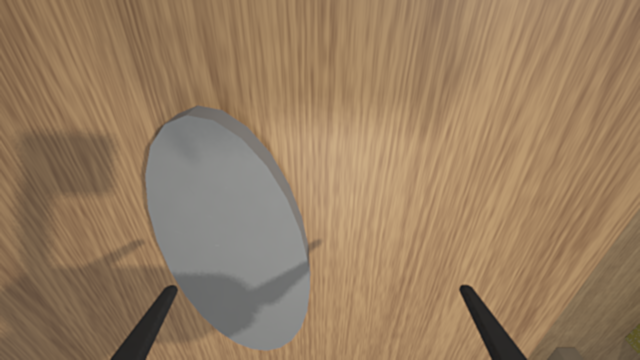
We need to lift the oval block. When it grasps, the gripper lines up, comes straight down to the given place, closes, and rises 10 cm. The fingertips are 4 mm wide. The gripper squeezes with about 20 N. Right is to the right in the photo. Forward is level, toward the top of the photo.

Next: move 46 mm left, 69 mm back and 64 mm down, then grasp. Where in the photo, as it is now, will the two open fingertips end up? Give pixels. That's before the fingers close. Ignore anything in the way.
[175, 275] and [330, 274]

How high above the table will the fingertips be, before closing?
6 mm

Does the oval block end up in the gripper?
Yes

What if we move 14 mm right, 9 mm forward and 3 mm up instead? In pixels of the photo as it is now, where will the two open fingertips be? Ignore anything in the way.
[206, 276] and [507, 276]

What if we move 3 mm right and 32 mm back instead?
[203, 335] and [447, 334]

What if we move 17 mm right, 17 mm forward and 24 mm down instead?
[231, 212] and [487, 211]
